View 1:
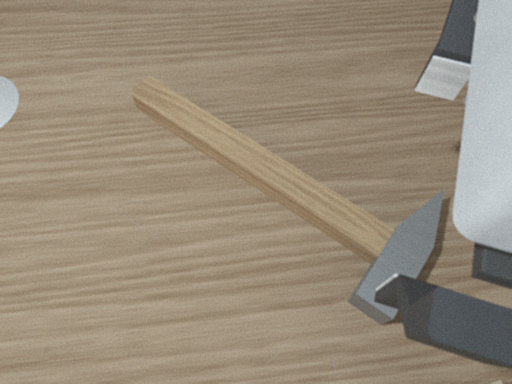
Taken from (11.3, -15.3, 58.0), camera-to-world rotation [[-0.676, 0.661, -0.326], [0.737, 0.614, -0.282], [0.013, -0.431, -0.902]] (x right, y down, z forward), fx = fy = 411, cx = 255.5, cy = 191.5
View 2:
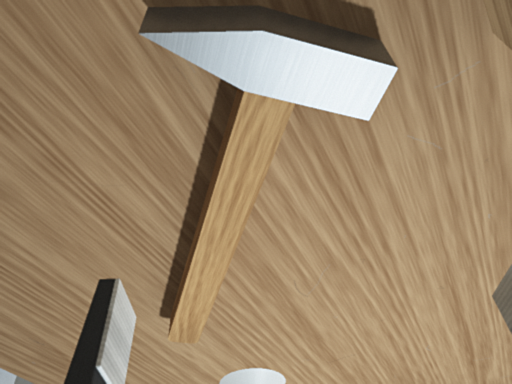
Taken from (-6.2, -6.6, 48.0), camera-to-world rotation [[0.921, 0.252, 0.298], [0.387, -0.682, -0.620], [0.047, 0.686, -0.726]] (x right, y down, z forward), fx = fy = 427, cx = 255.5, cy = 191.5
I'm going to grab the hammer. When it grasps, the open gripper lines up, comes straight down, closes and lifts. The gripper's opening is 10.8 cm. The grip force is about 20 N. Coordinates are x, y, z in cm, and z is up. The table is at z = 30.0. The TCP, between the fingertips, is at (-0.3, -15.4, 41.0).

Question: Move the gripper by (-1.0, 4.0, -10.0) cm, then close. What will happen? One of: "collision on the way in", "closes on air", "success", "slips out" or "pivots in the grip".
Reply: collision on the way in

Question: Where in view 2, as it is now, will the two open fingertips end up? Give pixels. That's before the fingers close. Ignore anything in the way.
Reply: (166, 17) and (440, 3)

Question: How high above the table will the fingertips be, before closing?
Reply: 1.0 cm

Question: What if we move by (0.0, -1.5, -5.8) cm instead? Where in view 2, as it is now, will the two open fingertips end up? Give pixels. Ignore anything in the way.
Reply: (145, 195) and (409, 180)

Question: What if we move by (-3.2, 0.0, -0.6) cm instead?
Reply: (14, 257) and (405, 235)

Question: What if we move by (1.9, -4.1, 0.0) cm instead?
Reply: (159, 368) and (457, 349)
